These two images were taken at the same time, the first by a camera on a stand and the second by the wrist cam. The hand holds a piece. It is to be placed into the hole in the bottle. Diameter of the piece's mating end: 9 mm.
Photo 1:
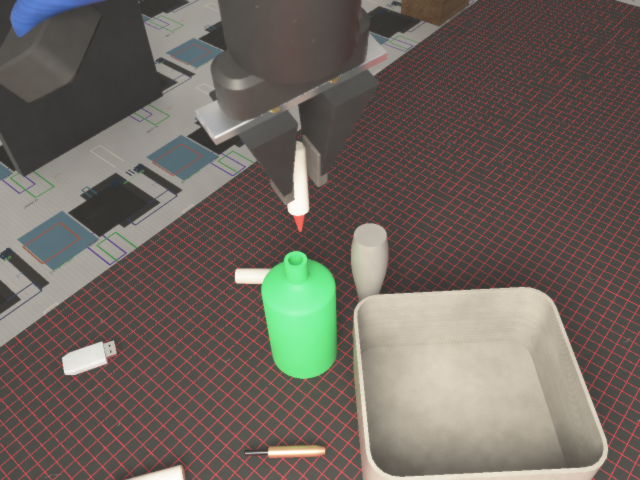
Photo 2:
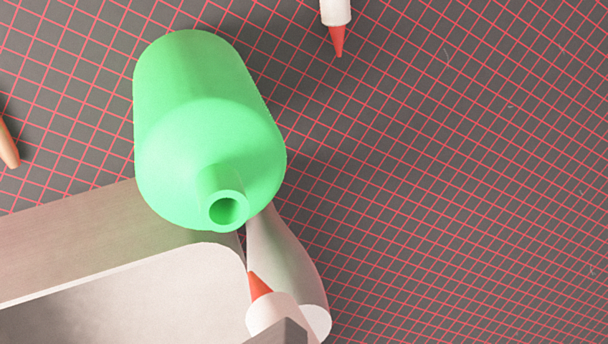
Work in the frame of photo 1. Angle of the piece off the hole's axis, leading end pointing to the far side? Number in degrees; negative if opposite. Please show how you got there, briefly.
If it were straight, the piece would be seen about 44° from end-on
It's seen about 52° from end-on
Its tail end leans 52 - 44 = 8° to the far side, so its leading end points to the near side
=> -8
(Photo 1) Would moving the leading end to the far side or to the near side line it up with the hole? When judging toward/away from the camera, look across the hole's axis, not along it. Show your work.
Photo 1: leading end at [300, 230], hole at [295, 259]
Photo 2: leading end at [250, 273], hole at [225, 211]
Let g be the gap along the axis, d the offset away from photo 1's camera, and s the offset to the right in photo 1
s ≈ 5.1 mm
In photo 1 it looks 18.9 mm out along the axis: 0.66 g + 0.75 d - 0.01 s = 18.9
In photo 2 it looks 2.3 mm across the axis (right is positive): 0.99 d + 0.1 s = 2.3
Solving: g = 26.7 mm, d = 1.8 mm
=> Near side
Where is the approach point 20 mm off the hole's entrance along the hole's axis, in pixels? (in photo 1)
[293, 240]
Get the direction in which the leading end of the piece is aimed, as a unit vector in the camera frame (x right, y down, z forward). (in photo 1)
[0.04, 0.77, 0.63]
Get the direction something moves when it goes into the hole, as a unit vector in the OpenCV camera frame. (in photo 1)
[0.04, 0.68, 0.73]
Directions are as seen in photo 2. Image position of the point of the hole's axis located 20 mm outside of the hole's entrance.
[235, 248]
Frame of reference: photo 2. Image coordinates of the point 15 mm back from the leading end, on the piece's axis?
[267, 306]
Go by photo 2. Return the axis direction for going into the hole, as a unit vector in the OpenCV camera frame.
[-0.26, -0.48, 0.84]
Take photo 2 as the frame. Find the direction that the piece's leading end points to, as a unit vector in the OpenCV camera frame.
[-0.38, -0.44, 0.82]
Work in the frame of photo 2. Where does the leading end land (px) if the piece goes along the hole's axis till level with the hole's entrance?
[235, 221]
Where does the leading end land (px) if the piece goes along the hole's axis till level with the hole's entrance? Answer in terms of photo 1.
[302, 257]
